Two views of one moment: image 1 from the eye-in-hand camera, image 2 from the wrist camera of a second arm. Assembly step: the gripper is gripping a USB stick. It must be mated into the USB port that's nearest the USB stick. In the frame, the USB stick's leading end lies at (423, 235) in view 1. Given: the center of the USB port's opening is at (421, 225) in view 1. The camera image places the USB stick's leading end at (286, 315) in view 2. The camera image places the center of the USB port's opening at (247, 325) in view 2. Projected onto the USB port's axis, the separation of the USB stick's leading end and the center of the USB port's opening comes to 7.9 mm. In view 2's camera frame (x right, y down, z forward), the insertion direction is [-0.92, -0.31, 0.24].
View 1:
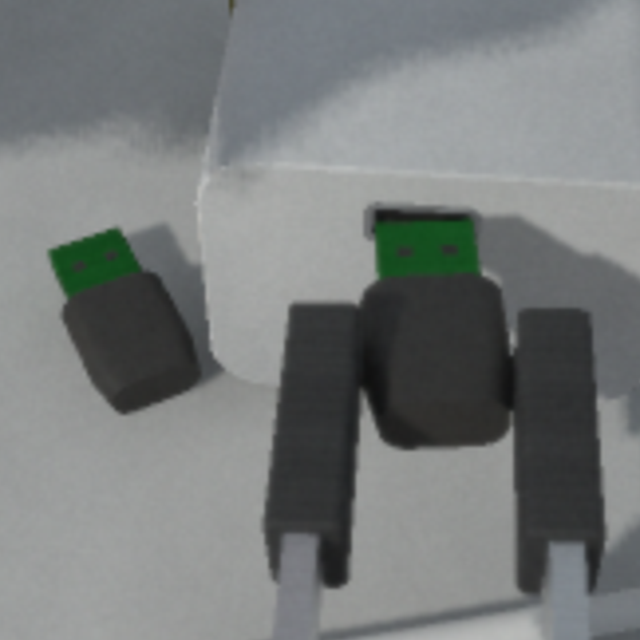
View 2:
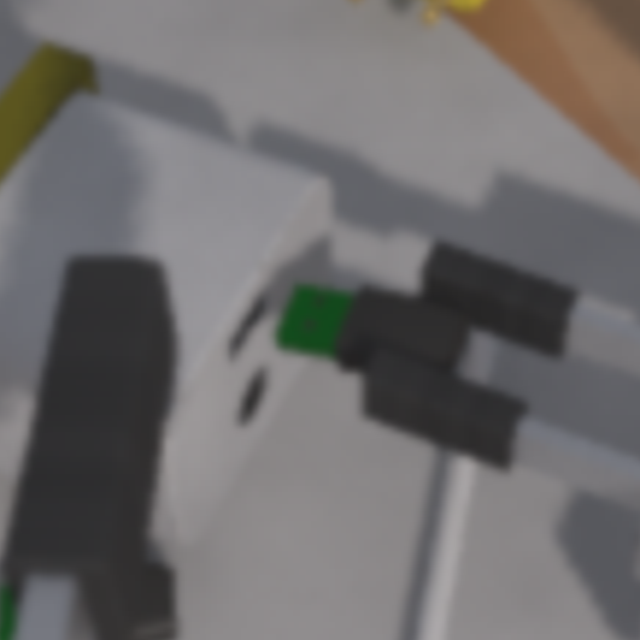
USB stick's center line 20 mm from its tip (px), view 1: (436, 348)
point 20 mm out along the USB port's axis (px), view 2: (349, 362)
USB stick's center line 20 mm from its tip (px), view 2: (393, 335)
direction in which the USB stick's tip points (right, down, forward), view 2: [-0.94, -0.15, 0.30]
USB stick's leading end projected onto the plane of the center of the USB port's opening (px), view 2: (246, 301)
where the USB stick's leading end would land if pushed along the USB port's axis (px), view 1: (425, 188)
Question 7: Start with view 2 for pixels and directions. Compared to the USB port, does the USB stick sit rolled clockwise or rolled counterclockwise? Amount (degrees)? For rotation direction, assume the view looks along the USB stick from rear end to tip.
3 deg counterclockwise
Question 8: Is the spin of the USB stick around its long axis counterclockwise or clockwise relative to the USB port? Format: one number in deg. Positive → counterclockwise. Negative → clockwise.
3
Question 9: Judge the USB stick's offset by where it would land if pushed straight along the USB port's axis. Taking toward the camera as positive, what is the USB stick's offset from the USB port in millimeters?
6 mm
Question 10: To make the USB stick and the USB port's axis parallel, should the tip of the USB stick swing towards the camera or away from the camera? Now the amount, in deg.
5 deg towards
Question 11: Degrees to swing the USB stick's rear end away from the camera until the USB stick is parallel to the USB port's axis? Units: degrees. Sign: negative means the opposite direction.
5
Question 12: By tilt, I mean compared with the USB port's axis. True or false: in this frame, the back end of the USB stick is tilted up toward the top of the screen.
True
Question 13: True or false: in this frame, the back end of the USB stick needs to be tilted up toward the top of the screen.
False
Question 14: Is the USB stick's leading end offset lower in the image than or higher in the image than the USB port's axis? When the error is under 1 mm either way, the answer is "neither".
higher
